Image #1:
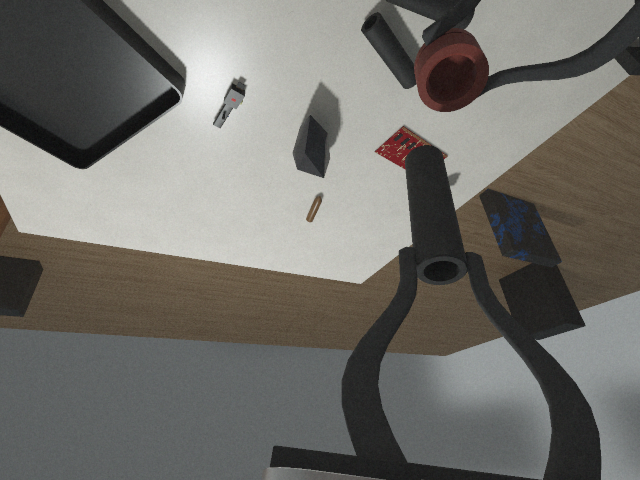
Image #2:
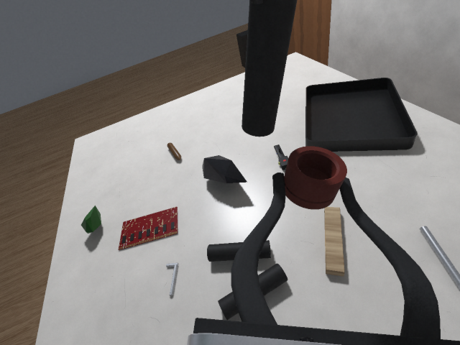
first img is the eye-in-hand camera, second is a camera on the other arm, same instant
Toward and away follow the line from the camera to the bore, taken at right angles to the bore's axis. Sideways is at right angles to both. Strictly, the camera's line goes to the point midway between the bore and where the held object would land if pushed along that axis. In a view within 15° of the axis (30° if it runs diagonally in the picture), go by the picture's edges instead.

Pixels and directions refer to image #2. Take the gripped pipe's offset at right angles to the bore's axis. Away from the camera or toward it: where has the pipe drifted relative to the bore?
Away from it

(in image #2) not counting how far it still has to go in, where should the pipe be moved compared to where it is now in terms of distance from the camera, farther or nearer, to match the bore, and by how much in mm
nearer, 24.8 mm
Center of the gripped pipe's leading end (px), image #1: x=423, y=161
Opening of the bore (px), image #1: x=452, y=80
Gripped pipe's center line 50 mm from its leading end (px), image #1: x=432, y=217
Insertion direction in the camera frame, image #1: [0.11, -0.74, 0.66]
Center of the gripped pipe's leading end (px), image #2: x=257, y=126
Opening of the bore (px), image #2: x=317, y=164
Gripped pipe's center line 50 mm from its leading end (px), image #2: x=266, y=51
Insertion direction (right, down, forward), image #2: [-0.02, 0.71, 0.71]
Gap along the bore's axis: 1.7 mm
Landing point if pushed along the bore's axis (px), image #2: x=257, y=128
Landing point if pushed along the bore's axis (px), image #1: x=423, y=159
